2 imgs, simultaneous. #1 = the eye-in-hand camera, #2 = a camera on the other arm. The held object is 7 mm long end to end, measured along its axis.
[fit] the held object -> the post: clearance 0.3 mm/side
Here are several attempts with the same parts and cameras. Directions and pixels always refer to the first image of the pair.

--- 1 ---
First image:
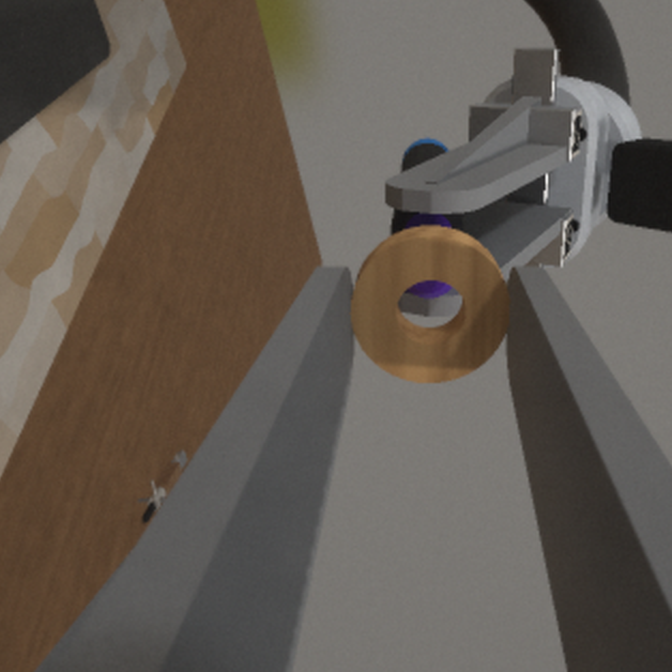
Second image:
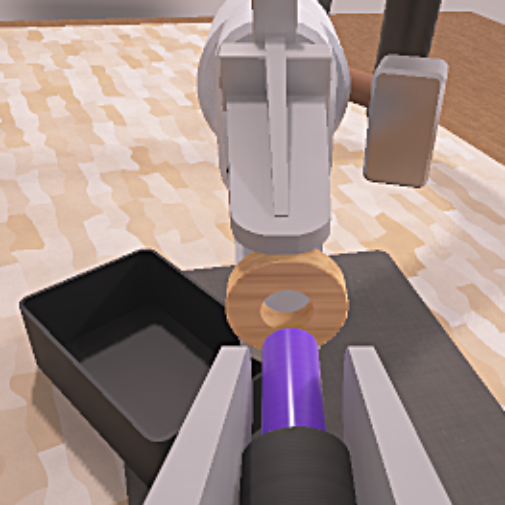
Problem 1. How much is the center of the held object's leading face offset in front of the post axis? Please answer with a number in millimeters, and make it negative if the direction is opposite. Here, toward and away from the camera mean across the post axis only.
0

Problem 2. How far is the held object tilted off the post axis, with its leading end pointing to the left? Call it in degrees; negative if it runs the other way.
1.3

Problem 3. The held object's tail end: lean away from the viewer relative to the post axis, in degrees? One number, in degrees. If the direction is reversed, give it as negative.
-0.1

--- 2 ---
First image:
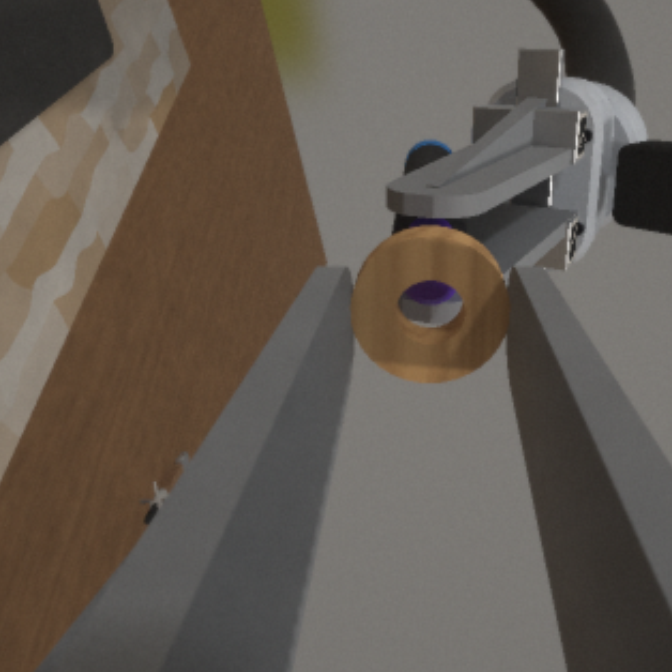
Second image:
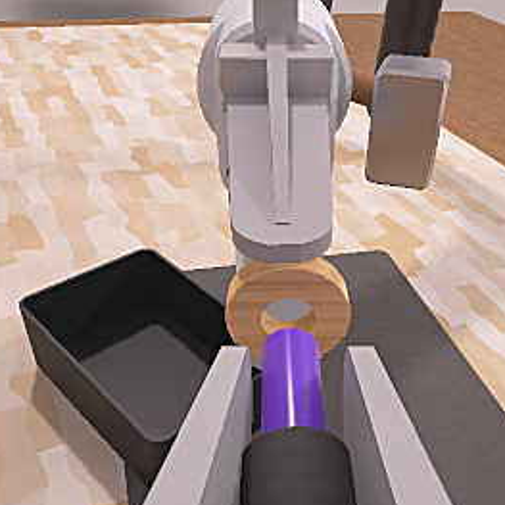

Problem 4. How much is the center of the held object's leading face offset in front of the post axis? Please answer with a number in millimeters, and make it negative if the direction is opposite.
0

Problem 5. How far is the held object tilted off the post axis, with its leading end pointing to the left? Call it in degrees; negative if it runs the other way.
0.0

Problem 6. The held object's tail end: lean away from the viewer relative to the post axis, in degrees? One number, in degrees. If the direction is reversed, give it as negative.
0.0

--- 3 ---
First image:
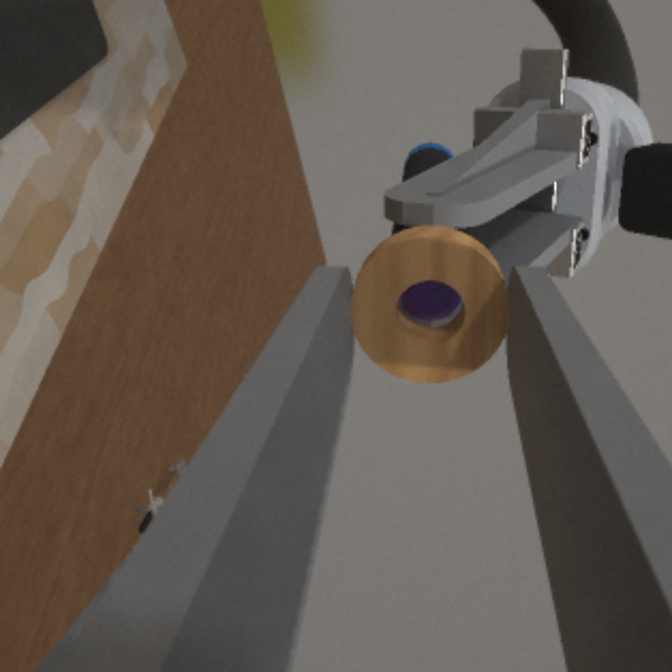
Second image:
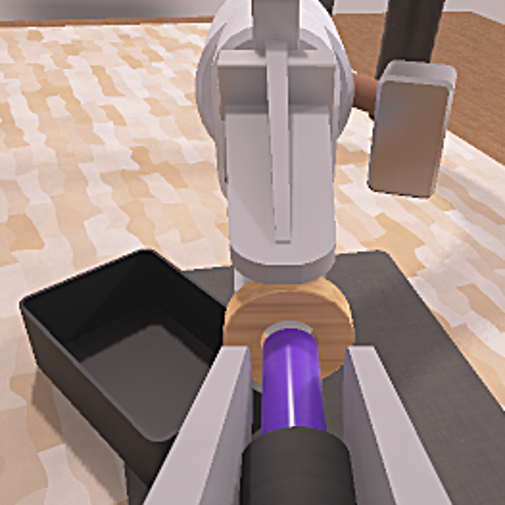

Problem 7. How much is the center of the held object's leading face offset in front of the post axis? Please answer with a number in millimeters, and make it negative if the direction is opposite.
0

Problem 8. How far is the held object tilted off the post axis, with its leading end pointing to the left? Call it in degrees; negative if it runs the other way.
0.0

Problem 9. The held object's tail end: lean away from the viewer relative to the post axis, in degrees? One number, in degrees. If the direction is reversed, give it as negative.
0.0
